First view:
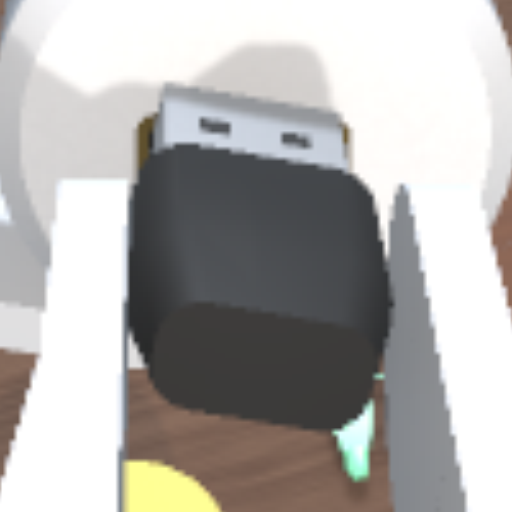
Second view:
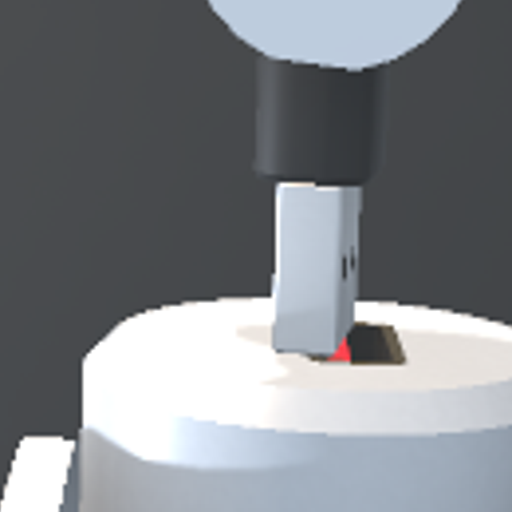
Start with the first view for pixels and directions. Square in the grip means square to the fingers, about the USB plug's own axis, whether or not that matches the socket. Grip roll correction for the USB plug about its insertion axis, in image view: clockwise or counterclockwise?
counterclockwise
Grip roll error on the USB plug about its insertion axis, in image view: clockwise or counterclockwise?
clockwise
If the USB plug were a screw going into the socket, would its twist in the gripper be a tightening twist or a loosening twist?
It would be a tightening twist of 10 degrees.
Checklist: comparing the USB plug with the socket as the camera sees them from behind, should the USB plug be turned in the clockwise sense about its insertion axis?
No
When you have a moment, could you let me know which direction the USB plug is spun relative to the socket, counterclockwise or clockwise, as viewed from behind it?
Clockwise
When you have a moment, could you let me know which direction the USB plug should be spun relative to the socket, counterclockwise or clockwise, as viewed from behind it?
Counterclockwise
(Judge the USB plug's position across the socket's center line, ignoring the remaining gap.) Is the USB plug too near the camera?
Yes
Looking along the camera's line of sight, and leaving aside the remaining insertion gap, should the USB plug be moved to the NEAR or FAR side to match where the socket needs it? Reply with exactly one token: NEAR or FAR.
FAR
